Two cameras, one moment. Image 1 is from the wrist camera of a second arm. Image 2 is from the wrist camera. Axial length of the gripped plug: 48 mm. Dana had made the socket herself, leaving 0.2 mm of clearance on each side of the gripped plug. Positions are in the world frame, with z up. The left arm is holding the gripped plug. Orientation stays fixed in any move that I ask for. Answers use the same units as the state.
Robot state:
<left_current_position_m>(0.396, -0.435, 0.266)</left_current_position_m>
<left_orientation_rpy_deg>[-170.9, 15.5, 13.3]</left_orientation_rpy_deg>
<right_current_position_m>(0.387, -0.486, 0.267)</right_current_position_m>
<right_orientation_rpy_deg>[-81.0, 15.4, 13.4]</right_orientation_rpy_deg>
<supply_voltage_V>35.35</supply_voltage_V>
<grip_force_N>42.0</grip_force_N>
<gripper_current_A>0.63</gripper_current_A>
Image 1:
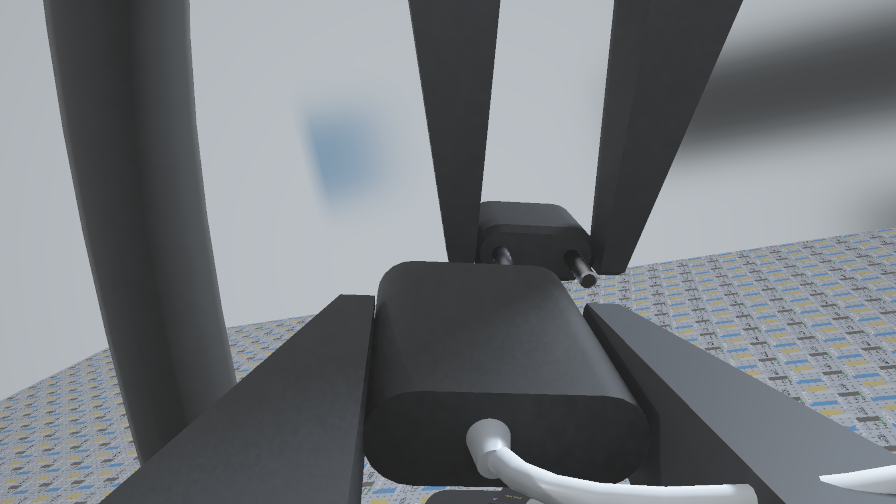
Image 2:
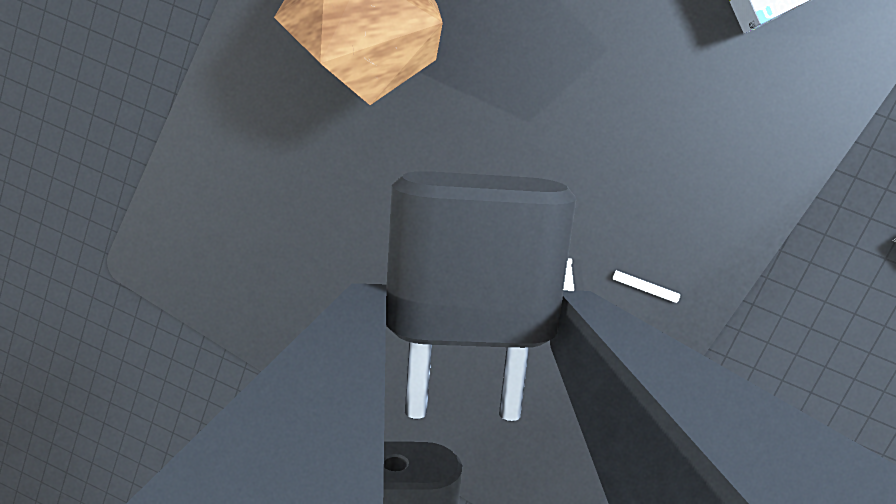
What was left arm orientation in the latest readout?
[-170.9, 15.5, 13.3]
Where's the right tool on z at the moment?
0.267 m
